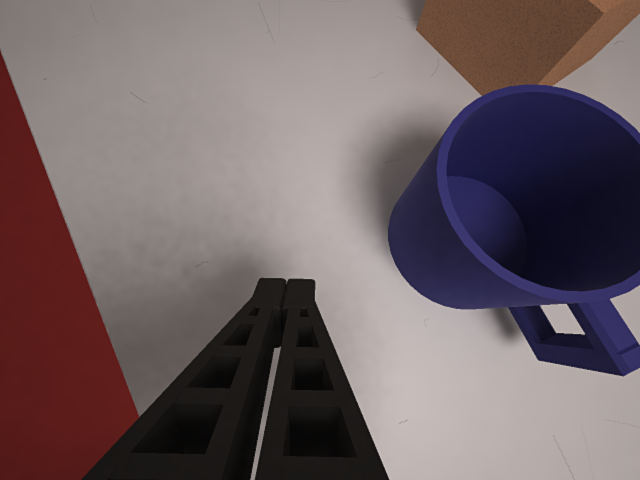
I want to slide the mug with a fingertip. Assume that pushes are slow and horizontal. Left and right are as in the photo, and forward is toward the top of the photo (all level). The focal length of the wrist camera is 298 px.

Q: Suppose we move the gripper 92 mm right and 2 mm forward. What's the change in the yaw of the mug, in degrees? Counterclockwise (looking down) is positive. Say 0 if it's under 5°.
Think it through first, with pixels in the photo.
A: The push goes from (287, 297) to (552, 292).
In the photo, it goes mostly right.
The center of mass is at (492, 231). Projected to the push's height, it's at (549, 203).
The push's line passes below the center of mass.
Pushing right, below the center of mass, turns it counterclockwise.
Answer: 17

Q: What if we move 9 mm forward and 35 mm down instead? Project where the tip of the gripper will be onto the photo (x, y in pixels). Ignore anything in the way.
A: (295, 282)

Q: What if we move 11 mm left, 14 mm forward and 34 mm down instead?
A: (271, 272)

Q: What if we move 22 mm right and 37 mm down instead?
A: (343, 302)
